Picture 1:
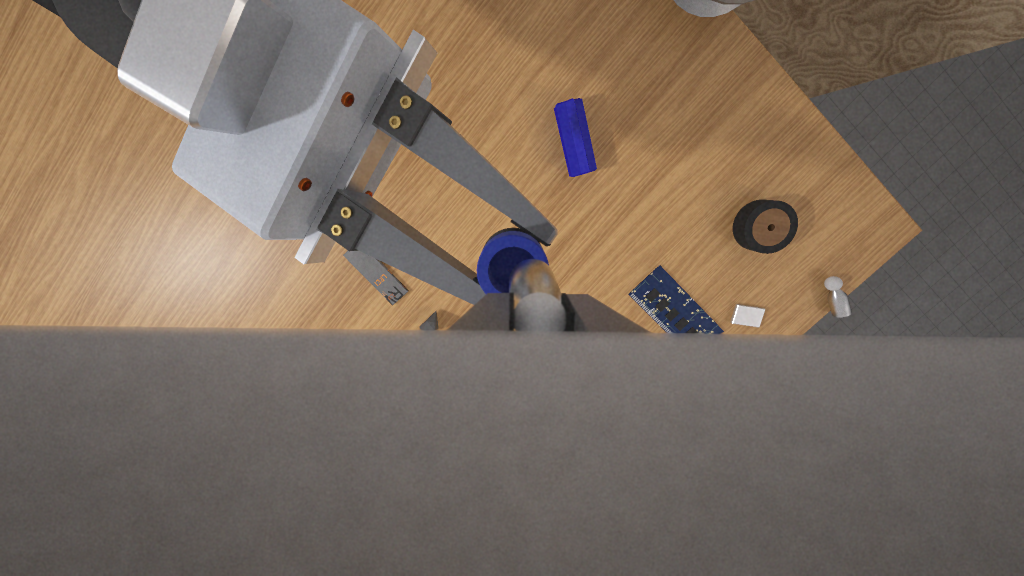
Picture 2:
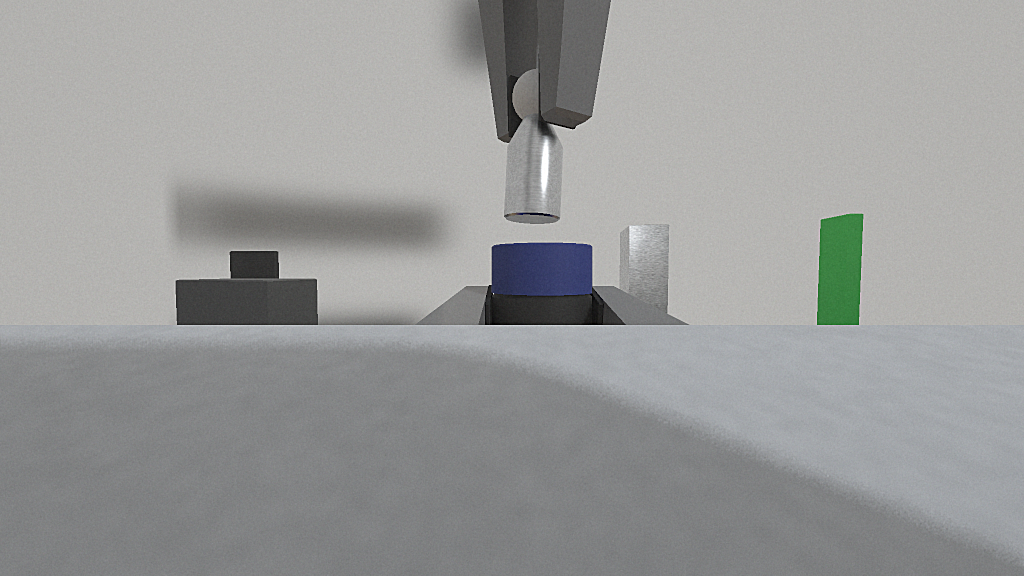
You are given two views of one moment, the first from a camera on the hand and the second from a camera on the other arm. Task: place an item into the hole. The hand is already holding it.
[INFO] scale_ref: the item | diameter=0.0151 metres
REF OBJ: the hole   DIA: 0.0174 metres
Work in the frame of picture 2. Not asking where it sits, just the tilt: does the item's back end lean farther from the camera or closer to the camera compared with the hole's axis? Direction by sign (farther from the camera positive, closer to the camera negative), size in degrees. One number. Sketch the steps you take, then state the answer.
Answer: Leading end at [531, 219]
30 mm back along its center line: [537, 107]
If it were straight, that would be at [532, 105]
The difference has a component of 2.1 px farther from the camera
At about 1.55 px/mm, that's 2.1 / 1.55 = 1.4 mm
Its back end leans asin(1.4 / 30) = 3° that way, so its leading end points closer to the camera
Answer: 3

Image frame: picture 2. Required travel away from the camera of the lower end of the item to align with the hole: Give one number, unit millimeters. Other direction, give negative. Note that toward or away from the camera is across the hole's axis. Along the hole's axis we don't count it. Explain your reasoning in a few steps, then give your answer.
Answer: Picture 2: leading end at [531, 219], hole at [541, 245]
Picture 1: leading end at [531, 280], hole at [513, 271]
Let g be the gap along the axis, d the offset away from picture 2's camera, and s the offset to the right in picture 2
s ≈ -2.5 mm
In picture 2 it looks 7.0 mm out along the axis: 1.0 g - 0.06 d = 7.0
In picture 1 it looks 6.1 mm across the axis (right is positive): 0.79 d - 0.61 s = 6.1
Solving: g = 7.3 mm, d = 5.8 mm
Answer: -5.8

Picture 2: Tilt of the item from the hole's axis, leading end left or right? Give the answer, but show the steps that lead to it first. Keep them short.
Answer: Leading end at [531, 219]
30 mm back along its center line: [537, 107]
If it were straight, that would be at [532, 105]
The difference has a component of 4.8 px right
At about 3.77 px/mm, that's 4.8 / 3.77 = 1.3 mm
Its back end leans asin(1.3 / 30) = 2° that way, so its leading end points left
Answer: Left
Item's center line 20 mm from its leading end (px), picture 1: [535, 301]
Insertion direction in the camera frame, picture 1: [0.00, -0.26, 0.97]
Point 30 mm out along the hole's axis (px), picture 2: [541, 125]
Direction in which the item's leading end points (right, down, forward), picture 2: [-0.05, 1.00, 0.00]
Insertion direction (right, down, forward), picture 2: [0.00, 1.00, 0.05]
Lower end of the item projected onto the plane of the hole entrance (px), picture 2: [531, 247]
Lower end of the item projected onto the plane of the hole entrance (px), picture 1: [530, 275]

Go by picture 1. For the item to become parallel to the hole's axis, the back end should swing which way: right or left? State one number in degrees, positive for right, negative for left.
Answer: -1

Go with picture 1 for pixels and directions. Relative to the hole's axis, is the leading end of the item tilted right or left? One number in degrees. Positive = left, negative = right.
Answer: 1

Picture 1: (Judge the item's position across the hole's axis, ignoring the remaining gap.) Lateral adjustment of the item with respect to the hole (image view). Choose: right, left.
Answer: Left
